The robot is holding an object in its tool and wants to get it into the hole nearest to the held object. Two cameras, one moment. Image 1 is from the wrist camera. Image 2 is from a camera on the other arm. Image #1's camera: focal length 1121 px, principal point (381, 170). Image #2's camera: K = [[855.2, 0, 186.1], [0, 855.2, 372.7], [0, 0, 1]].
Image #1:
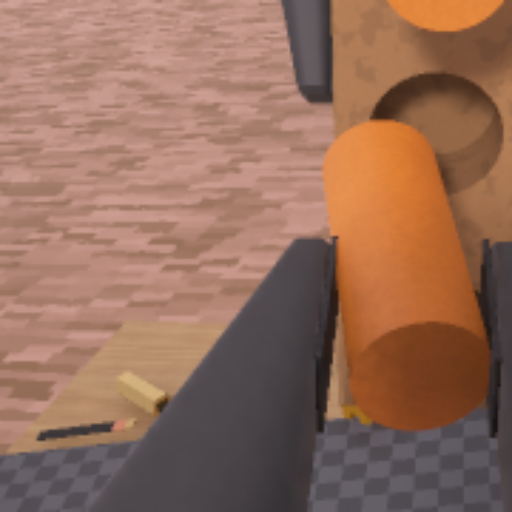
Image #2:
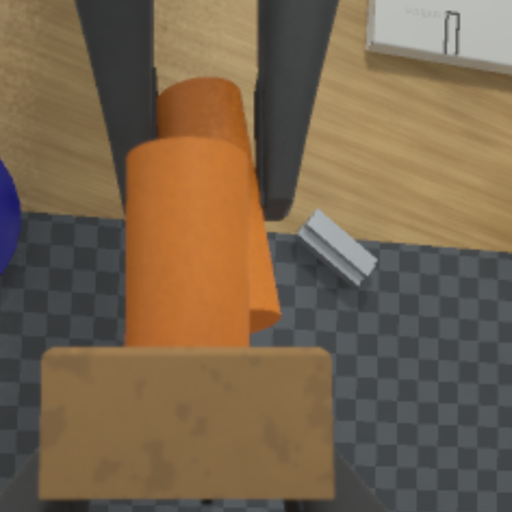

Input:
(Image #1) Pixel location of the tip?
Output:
(379, 169)

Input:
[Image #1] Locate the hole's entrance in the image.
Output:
(435, 135)

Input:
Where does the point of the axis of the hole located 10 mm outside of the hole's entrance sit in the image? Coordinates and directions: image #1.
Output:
(436, 165)

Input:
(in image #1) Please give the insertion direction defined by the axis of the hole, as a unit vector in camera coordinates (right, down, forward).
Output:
[0.03, -0.45, 0.89]

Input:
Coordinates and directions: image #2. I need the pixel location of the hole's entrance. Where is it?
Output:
(187, 391)

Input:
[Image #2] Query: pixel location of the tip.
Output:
(234, 324)

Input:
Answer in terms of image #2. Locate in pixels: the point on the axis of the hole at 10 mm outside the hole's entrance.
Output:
(187, 333)

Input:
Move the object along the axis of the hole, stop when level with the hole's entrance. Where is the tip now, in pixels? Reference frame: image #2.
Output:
(234, 391)

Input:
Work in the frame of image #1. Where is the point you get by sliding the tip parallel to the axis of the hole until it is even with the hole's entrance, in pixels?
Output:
(381, 135)

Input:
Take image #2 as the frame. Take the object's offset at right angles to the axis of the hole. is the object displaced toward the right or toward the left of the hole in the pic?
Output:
toward the right

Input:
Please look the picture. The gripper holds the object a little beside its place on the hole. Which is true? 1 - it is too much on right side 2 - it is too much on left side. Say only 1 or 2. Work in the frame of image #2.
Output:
1

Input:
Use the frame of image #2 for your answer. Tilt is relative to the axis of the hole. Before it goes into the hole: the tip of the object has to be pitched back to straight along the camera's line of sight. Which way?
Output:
Away from the lens

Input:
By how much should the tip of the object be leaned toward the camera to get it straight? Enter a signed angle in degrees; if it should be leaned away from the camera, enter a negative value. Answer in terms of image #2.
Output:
-6°

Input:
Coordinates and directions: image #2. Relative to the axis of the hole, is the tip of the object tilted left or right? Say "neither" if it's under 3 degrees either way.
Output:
right

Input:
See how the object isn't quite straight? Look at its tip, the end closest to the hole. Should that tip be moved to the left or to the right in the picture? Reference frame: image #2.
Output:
Left
